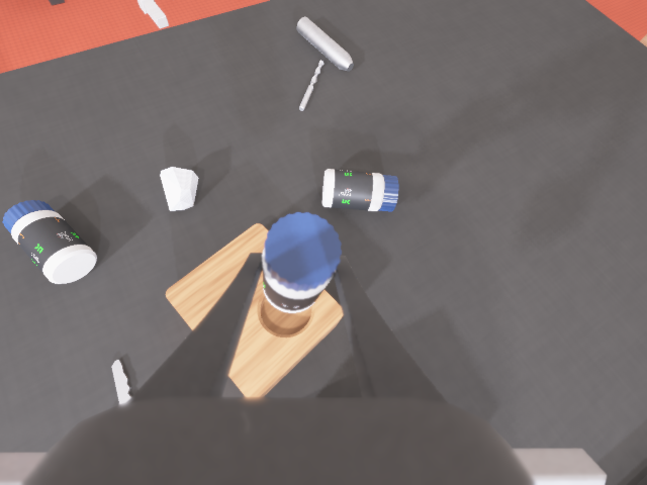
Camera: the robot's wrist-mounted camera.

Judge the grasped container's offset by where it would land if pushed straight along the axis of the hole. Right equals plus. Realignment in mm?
-4 mm
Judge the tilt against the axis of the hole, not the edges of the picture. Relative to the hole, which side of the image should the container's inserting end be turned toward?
Right
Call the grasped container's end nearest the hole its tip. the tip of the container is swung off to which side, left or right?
left
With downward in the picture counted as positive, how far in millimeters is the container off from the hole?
-4 mm
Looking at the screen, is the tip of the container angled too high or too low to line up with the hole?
Too high
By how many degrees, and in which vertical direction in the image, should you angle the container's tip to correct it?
3° down
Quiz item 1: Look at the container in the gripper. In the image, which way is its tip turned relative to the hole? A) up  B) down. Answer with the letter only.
A
